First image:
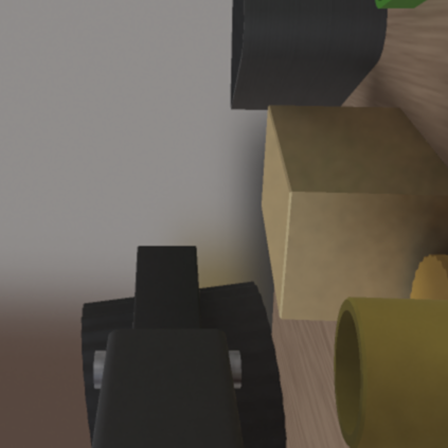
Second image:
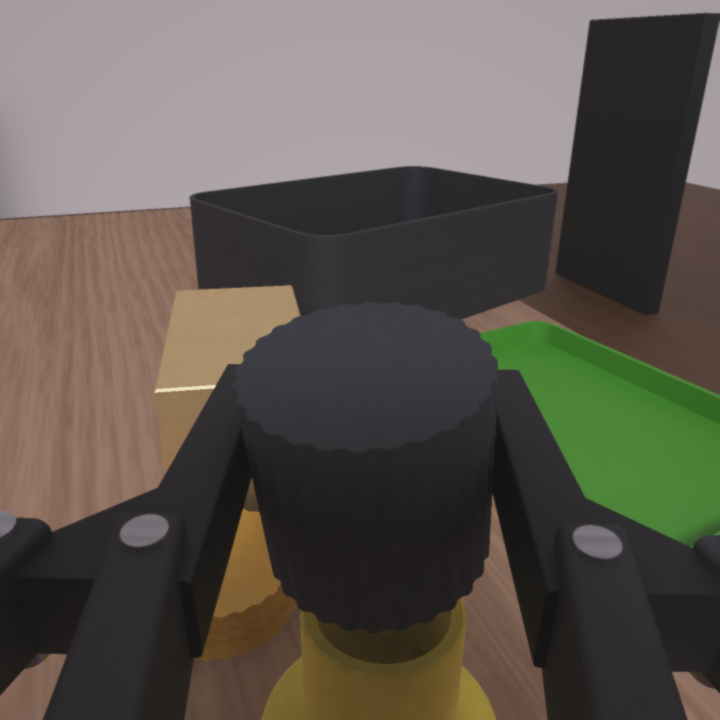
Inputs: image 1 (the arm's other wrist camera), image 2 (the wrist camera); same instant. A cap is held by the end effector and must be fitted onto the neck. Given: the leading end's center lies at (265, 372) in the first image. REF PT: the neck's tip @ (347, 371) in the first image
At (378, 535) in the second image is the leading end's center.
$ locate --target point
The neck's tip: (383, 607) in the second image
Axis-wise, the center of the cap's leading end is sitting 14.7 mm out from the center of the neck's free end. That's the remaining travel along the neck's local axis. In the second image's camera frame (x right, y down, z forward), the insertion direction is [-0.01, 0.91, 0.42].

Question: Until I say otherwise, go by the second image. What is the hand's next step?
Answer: Tilt the cap's rear end 4° to the right and 9° further from the camera, pivoting on its leading end. Move the cap 1 mm to the right. Then push it straight on.
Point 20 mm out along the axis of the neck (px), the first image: (236, 367)
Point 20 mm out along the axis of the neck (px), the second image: (386, 507)
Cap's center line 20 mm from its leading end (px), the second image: (370, 435)
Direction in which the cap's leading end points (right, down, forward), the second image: [0.07, 0.83, 0.55]
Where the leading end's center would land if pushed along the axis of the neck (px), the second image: (376, 607)
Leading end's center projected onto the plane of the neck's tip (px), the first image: (346, 375)
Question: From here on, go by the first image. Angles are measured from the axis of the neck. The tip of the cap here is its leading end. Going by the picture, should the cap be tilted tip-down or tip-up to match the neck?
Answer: tip-down
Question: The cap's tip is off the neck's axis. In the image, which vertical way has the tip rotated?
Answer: Up
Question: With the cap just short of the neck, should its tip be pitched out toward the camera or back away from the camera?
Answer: Out toward the camera
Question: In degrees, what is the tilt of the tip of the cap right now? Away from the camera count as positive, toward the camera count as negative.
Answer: +2°
